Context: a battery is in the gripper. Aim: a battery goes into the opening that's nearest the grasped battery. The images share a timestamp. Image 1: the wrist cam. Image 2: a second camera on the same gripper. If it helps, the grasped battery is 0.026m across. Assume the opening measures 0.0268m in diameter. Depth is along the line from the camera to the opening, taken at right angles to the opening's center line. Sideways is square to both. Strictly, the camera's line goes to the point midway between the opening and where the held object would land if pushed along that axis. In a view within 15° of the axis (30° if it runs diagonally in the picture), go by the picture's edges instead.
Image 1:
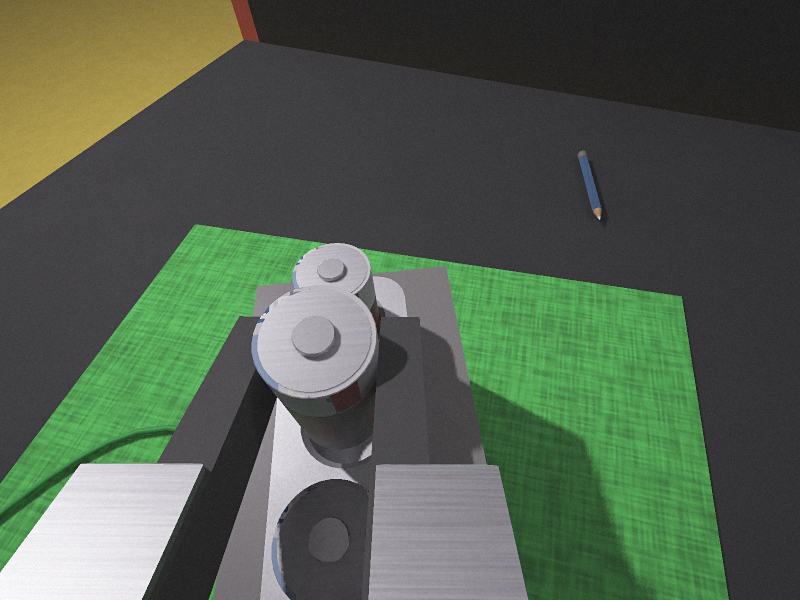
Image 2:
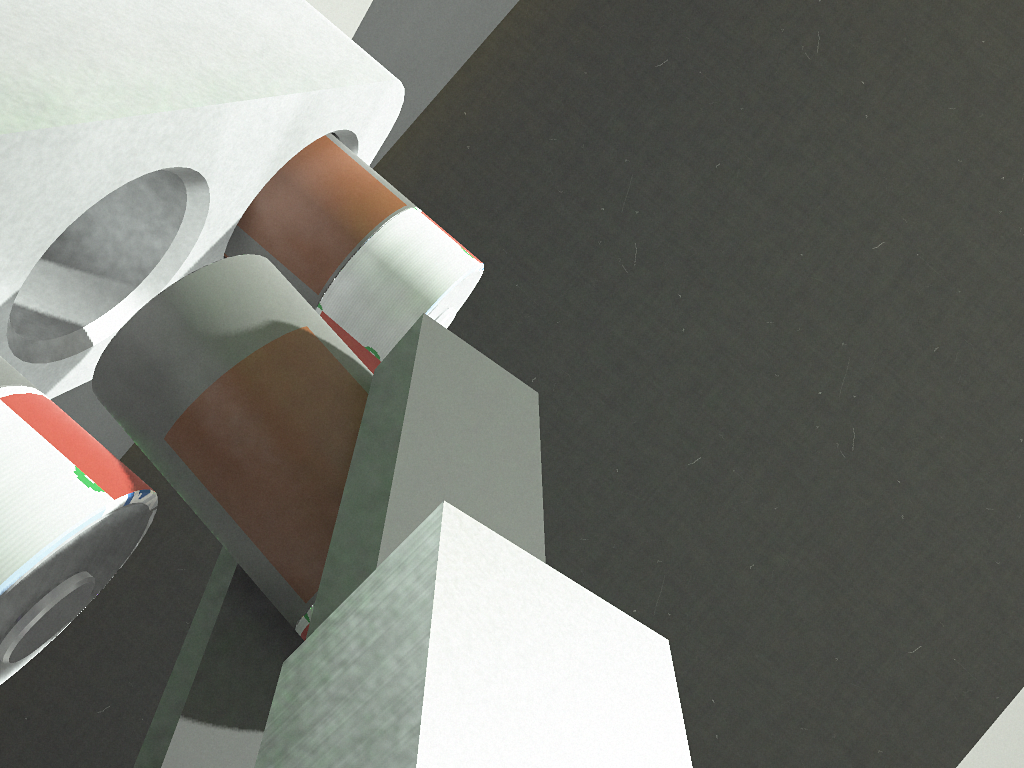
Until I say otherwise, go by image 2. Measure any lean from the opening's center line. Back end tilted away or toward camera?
toward
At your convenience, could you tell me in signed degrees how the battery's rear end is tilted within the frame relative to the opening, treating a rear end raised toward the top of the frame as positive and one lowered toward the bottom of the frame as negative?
-7.1°
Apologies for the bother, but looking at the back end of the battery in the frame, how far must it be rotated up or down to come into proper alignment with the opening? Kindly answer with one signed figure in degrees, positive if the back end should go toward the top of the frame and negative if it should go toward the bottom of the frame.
+7.1°
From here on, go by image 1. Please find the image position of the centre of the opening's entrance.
(347, 420)
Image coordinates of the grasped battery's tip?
(341, 405)
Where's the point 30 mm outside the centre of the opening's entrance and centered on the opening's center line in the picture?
(330, 377)
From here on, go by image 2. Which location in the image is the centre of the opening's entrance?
(116, 267)
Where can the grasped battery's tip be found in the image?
(186, 328)
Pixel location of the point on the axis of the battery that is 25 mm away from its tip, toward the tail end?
(321, 480)
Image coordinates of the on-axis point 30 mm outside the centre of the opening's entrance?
(301, 428)
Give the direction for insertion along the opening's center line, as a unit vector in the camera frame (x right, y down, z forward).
[-0.76, -0.65, 0.03]
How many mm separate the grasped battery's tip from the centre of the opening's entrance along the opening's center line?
11 mm
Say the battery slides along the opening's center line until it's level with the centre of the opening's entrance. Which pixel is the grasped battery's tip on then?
(116, 267)
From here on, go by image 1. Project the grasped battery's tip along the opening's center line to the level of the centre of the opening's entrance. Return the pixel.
(347, 420)
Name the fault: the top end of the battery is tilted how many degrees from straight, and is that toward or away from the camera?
8.2 degrees toward the camera
